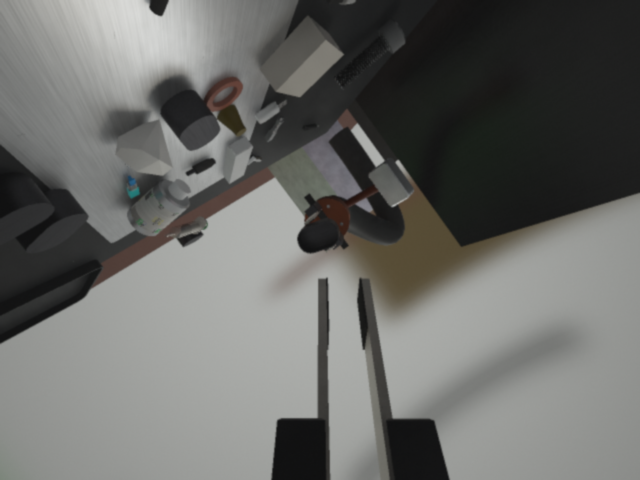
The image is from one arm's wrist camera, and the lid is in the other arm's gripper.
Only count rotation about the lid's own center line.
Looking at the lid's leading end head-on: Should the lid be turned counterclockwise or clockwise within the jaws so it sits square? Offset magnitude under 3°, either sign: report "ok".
Counterclockwise
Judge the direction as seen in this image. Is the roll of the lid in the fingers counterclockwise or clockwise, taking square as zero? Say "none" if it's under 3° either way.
Clockwise
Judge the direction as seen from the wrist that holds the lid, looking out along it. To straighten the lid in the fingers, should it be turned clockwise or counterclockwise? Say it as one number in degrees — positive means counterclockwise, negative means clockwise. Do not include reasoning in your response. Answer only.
-17
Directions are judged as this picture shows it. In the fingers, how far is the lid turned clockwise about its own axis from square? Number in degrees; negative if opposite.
17
